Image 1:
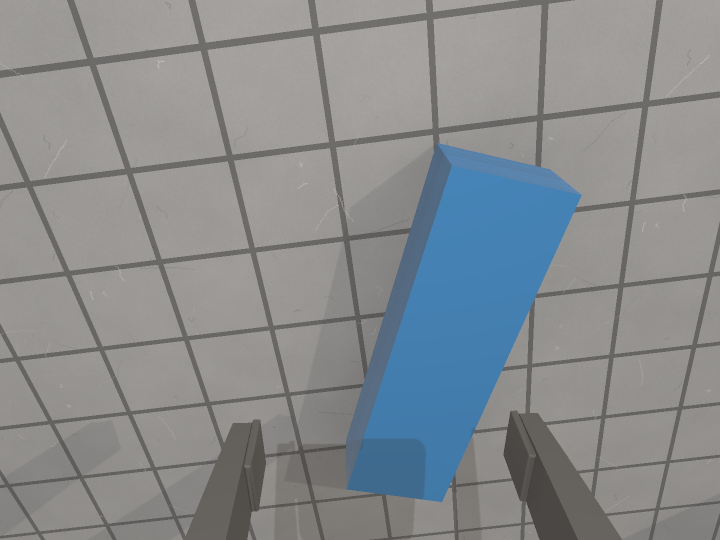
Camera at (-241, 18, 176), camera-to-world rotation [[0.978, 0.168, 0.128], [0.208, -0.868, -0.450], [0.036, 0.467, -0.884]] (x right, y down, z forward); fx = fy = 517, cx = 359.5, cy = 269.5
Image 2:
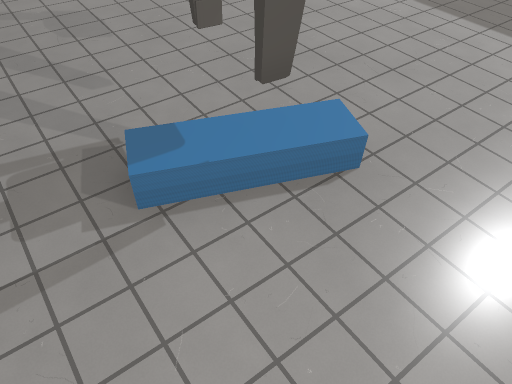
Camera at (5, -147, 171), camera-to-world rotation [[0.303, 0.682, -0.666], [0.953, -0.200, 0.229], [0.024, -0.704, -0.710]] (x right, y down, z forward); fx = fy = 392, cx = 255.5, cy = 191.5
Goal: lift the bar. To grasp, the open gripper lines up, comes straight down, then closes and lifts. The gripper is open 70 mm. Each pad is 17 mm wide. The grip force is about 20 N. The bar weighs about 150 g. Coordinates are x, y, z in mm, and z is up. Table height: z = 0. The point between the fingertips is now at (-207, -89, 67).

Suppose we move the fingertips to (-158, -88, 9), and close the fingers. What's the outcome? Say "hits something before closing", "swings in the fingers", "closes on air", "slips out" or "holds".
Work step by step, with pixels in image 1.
Open fingertips: (404, 342) and (578, 337)
Their height above the table: 9 mm
Way in: a finger hits the bar at (405, 389).
Answer: hits something before closing

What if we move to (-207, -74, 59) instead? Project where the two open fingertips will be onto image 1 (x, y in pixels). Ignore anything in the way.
(273, 384) and (514, 376)

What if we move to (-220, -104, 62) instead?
(215, 457) and (442, 449)

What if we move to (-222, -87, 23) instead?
(238, 338) and (432, 332)
